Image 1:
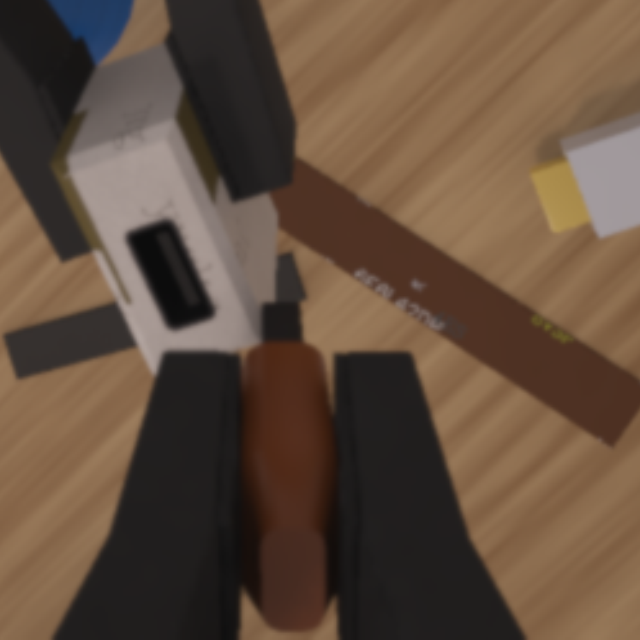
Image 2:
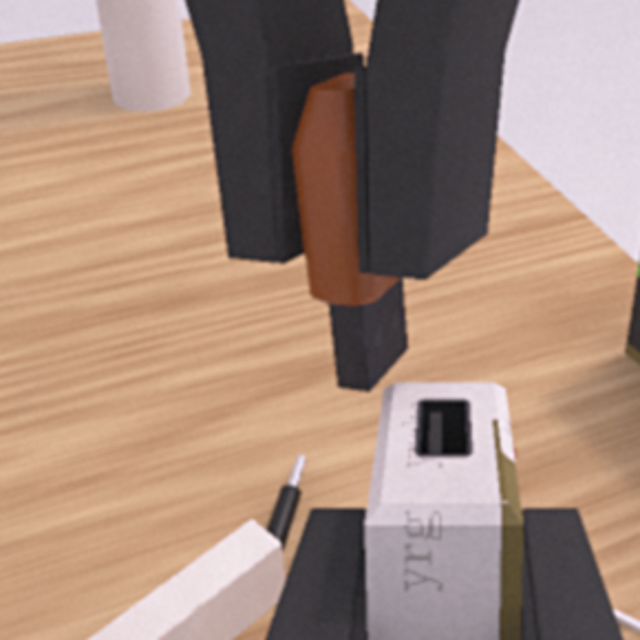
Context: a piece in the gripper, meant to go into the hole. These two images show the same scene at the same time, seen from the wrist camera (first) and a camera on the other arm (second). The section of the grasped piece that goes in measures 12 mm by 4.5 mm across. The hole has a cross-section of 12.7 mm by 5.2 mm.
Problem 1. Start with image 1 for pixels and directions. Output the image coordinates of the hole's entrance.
x=170, y=275

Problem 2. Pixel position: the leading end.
x=281, y=349

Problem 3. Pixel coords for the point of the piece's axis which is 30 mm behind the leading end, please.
x=290, y=532

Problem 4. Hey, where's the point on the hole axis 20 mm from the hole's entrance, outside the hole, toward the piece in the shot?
x=148, y=385

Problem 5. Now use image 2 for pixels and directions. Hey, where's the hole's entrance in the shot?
x=443, y=426

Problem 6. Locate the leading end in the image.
x=374, y=368

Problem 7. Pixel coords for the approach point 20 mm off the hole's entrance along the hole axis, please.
x=443, y=256

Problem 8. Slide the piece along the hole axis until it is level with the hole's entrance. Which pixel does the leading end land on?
x=374, y=378

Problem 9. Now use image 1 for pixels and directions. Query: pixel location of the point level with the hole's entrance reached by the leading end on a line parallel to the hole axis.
x=281, y=342

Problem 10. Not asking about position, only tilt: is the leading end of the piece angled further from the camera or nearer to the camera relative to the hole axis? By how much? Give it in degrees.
Further, 4°

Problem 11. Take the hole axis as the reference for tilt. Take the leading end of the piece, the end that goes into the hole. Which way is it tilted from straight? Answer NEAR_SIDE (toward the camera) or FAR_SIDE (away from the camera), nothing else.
FAR_SIDE

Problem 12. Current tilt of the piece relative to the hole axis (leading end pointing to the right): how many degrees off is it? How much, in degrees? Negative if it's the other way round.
-2

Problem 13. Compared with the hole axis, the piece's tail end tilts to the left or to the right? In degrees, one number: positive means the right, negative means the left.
+2

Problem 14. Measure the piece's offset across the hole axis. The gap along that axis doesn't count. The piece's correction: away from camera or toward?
Toward the camera.

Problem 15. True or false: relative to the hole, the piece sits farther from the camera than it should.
True

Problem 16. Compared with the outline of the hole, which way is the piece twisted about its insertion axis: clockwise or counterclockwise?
It's twisted clockwise.

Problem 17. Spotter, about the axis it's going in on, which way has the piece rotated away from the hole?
Clockwise
